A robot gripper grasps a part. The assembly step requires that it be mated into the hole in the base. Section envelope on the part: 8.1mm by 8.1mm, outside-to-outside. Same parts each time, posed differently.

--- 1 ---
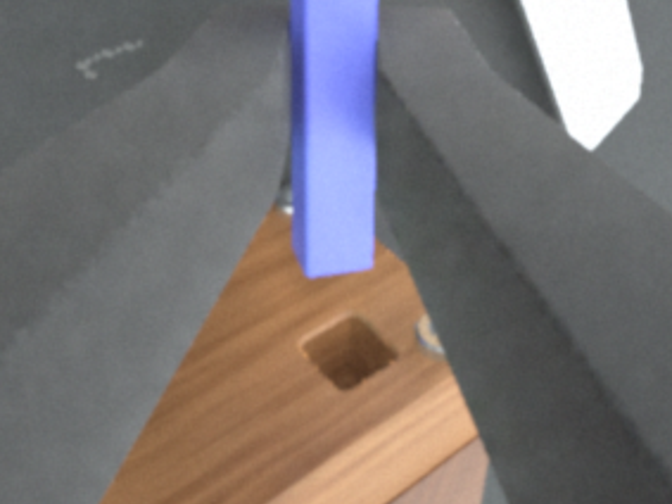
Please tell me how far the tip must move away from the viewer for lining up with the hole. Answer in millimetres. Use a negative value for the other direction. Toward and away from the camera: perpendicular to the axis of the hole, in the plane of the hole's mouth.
-3.2
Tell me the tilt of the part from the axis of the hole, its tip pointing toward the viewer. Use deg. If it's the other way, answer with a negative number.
14
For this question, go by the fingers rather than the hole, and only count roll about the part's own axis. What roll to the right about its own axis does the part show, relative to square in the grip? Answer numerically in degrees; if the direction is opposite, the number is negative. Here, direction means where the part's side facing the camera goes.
17
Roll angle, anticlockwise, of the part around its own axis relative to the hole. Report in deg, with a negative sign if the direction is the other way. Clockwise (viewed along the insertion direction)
-23

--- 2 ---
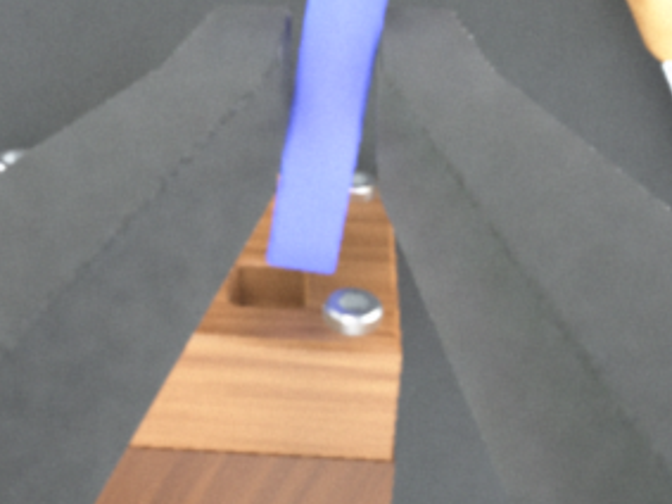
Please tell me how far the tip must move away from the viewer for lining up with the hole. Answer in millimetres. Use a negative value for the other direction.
-0.8
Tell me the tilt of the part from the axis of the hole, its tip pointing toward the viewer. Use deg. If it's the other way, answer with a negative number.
-3
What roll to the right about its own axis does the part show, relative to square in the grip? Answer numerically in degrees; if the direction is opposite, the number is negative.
0
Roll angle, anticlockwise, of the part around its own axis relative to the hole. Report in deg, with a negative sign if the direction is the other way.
0

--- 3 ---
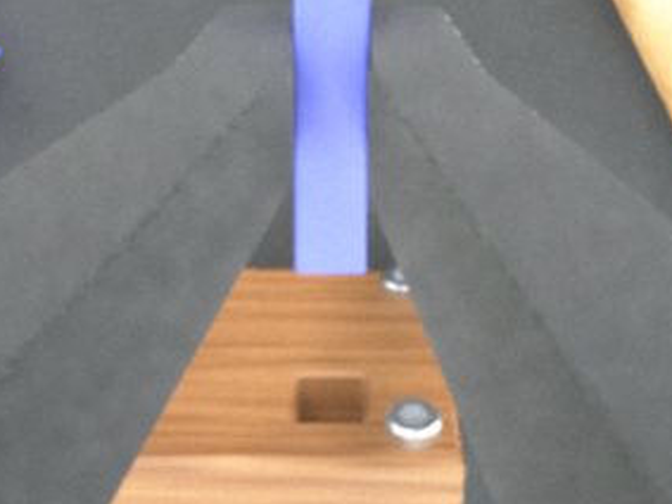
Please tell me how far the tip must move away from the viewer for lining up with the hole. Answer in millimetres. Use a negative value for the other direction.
0.0
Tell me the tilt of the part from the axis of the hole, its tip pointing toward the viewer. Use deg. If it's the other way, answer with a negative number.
0
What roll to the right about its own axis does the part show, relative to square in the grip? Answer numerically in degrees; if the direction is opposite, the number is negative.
0
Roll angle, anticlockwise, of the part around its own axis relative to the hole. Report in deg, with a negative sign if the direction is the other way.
0

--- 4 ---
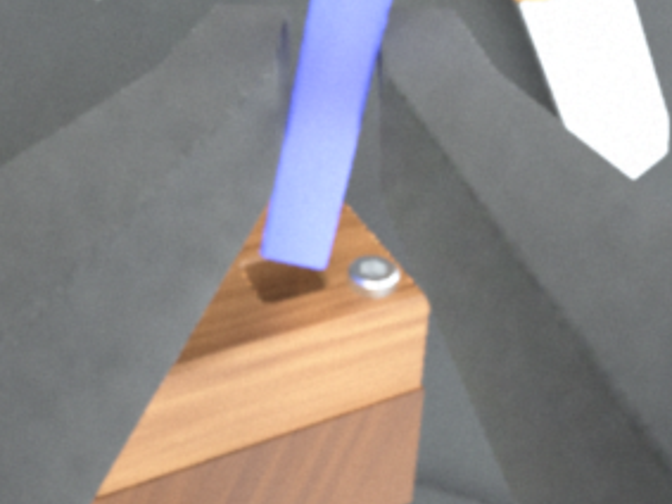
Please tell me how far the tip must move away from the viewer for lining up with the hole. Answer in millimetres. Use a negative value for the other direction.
3.8
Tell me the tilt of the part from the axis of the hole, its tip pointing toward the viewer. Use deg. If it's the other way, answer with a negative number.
-6
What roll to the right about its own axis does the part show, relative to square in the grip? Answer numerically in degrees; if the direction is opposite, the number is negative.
-4
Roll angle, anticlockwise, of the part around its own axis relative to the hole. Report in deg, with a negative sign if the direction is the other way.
-30

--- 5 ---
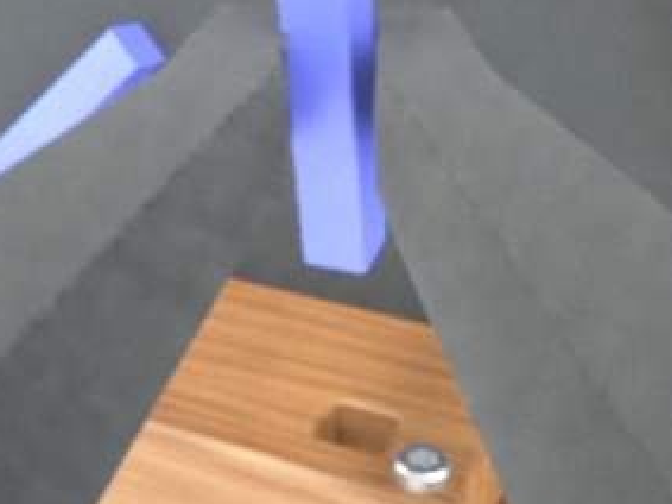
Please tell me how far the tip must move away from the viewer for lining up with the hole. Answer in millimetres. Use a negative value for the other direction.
-2.7
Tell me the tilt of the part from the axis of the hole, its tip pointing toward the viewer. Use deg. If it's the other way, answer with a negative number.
-16
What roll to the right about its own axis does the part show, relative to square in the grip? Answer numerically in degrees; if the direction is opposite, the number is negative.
-20
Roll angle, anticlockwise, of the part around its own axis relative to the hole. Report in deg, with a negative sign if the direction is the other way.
1

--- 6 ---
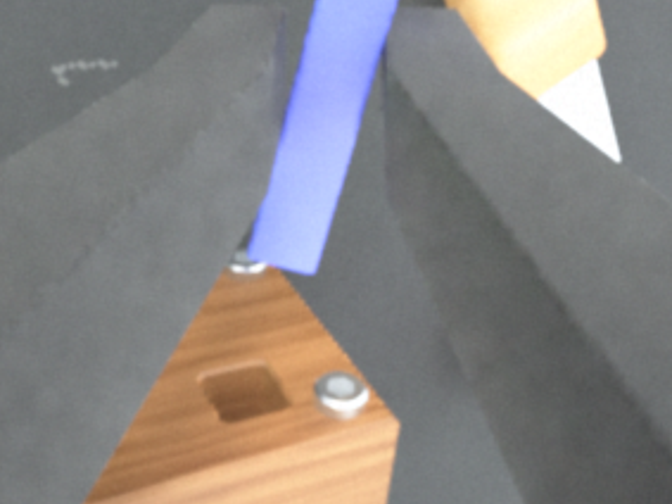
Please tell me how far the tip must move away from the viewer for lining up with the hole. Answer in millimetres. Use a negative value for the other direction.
-2.3
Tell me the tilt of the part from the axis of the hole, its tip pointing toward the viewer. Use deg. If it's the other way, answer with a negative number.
-1
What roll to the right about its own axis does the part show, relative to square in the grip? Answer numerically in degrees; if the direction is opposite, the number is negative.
0
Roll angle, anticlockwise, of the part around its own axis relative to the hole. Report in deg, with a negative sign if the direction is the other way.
-29

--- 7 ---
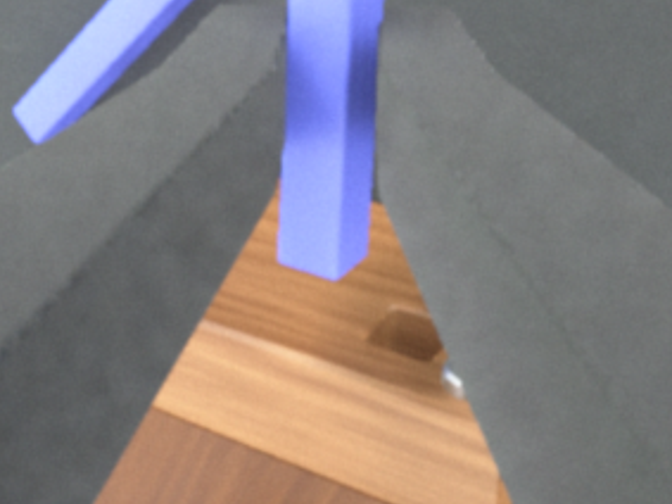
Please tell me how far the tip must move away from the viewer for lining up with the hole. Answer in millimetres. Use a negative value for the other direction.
1.8
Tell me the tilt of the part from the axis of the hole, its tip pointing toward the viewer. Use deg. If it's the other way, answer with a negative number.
1
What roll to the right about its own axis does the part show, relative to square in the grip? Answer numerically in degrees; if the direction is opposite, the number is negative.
-29
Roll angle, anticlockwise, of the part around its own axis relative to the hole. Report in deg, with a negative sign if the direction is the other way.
-1
